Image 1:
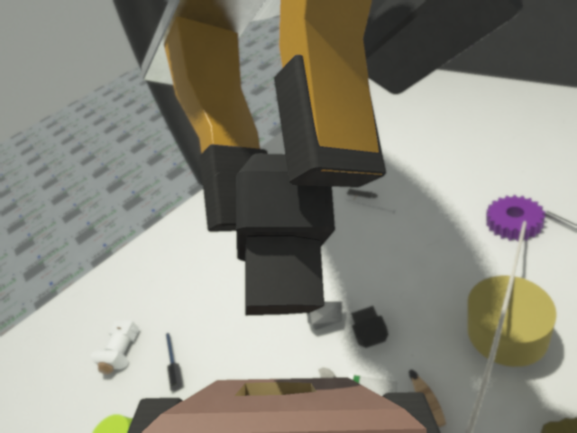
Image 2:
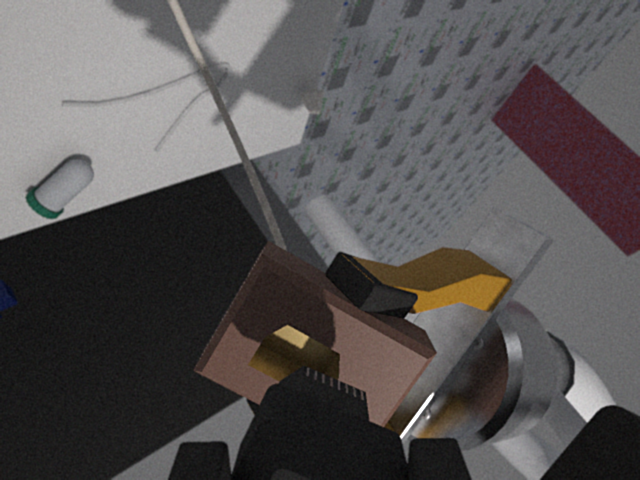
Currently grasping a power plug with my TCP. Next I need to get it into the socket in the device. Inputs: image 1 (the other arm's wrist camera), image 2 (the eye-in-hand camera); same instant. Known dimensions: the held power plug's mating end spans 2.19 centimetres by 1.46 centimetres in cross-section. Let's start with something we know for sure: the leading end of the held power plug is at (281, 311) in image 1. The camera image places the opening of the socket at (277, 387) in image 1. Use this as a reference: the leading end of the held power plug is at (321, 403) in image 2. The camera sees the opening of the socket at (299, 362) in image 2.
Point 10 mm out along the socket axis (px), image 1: (276, 336)
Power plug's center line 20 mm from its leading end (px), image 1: (279, 217)
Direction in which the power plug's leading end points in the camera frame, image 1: [0.03, 0.95, -0.31]
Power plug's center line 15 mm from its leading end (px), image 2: (319, 450)
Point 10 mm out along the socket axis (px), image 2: (297, 383)
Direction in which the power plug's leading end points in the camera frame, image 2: [0.02, -0.24, 0.97]
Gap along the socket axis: 14.9 mm
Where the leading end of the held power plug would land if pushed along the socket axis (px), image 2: (321, 369)
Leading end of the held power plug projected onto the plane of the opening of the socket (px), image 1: (282, 391)
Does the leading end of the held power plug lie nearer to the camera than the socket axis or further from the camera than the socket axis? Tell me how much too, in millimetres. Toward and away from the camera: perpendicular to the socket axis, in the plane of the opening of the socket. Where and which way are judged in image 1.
6.1 mm nearer
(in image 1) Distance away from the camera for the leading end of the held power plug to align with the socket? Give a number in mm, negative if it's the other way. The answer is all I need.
6.1
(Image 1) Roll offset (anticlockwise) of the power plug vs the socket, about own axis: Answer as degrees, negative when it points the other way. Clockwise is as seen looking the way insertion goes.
6
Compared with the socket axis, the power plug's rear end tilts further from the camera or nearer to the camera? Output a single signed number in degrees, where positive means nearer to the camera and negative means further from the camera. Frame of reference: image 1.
-1
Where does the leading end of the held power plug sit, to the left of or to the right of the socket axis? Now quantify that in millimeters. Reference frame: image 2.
5.9 mm right
